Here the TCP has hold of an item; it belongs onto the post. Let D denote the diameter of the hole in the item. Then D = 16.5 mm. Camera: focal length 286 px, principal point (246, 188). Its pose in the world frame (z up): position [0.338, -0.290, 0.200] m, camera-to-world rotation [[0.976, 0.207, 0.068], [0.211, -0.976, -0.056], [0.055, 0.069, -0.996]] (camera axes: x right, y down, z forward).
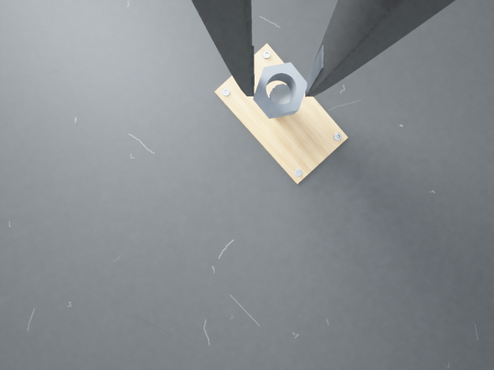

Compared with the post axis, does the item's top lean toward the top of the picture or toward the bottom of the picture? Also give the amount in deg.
0°
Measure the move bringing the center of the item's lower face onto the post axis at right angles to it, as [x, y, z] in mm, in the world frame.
[3.6, 0.3, 0.0]
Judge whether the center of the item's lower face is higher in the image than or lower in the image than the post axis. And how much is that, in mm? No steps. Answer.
higher, 0.4 mm
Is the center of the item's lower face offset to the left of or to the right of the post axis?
left
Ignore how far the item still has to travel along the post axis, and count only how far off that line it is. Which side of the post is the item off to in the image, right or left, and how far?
Left, 3.5 mm
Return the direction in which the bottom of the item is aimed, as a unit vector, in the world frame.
[0.00, 0.00, -1.00]
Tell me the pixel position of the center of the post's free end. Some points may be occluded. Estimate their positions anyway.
(282, 96)
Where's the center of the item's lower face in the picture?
(277, 95)
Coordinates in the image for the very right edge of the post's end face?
(294, 96)
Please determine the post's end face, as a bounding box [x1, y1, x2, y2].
[270, 84, 294, 109]
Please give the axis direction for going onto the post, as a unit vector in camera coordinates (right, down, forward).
[-0.05, -0.07, 1.00]
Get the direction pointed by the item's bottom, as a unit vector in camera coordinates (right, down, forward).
[-0.05, -0.07, 1.00]
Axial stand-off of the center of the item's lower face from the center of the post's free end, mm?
1.9 mm
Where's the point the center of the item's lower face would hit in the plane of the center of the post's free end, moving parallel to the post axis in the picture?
(276, 95)
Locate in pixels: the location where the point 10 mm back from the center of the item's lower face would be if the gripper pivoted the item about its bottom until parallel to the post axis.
(280, 90)
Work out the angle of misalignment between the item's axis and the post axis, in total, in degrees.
0°
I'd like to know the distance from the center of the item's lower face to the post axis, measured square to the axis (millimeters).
3.6 mm
